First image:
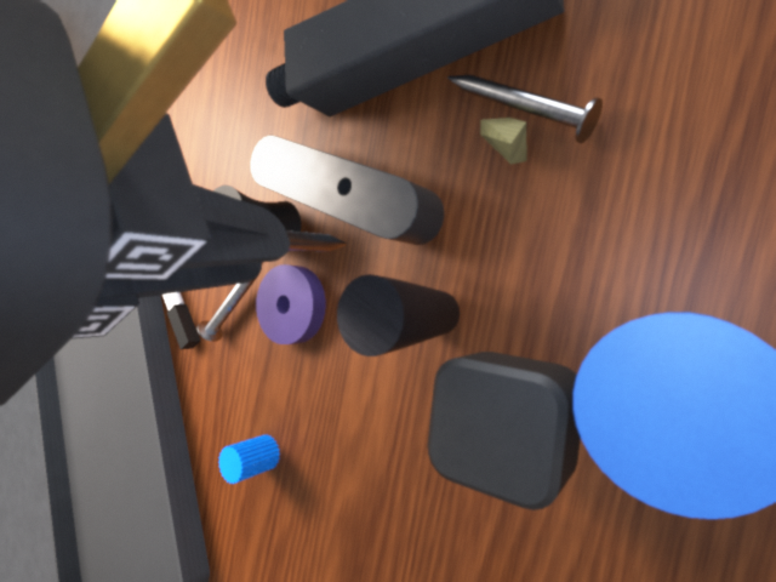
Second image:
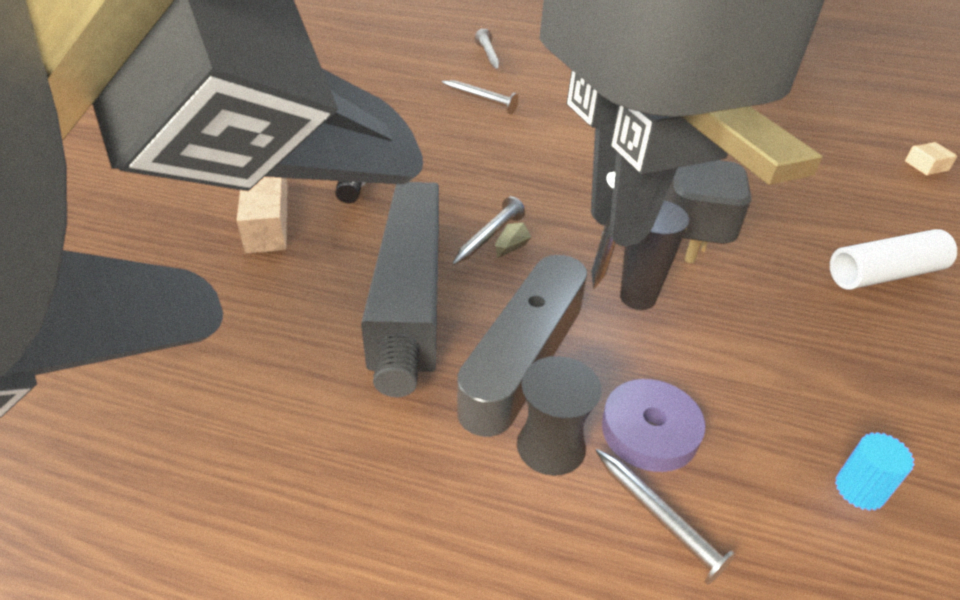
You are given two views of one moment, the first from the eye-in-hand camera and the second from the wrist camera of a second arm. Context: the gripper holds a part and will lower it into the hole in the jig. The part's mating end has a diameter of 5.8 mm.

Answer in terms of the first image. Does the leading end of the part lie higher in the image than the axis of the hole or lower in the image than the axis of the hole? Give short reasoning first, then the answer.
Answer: Leading end at (346, 244), hole at (344, 186)
Gap along the axis ≈ 4.8 mm
Pushed straight in, it lands at (354, 245)
Its miss has a component of 54.5 px toward the bottom of the picture
Scale that way ≈ 2.83 px/mm
Offset = 54.5 / 2.83 = 19.3 mm
Answer: Lower
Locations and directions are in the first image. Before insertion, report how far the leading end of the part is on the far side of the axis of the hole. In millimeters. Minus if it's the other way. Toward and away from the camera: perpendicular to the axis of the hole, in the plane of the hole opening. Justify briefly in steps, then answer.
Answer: The first image: leading end at (346, 244), hole at (344, 186)
The second image: leading end at (594, 288), hole at (536, 301)
Let g be the gap along the axis, d the offset away from the first image's camera, and s the offset downward in the first image
s ≈ 19.3 mm
In the first image it looks -6.3 mm out along the axis: 0.66 g + 0.75 d - 0.06 s = -6.3
In the second image it looks 7.8 mm out along the axis: 0.74 g - 0.65 d - 0.15 s = 7.8
Solving: g = 4.8 mm, d = -11.0 mm
Answer: -11.0
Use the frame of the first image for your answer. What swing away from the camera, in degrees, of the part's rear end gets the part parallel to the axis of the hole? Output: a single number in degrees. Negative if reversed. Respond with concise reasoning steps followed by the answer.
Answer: If it were straight, the part would be seen about 39° from end-on
It's seen about 44° from end-on
Its rear end leans 44 - 39 = 5° further from the camera, so its leading end points nearer to the camera
Answer: -5
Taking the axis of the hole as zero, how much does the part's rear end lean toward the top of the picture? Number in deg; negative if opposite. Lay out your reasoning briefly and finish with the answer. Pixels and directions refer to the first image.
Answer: Leading end at (346, 244)
20 mm back along its center line: (301, 241)
If it were straight, that would be at (305, 237)
The difference has a component of 5.3 px toward the bottom of the picture
At about 3.23 px/mm, that's 5.3 / 3.23 = 1.6 mm
Its rear end leans asin(1.6 / 20) = 5° that way, so its leading end points toward the top of the picture
Answer: -5
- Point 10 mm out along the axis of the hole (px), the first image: (325, 180)
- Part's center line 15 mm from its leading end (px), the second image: (602, 260)
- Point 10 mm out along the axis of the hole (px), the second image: (539, 281)
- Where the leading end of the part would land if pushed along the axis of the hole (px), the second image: (592, 297)
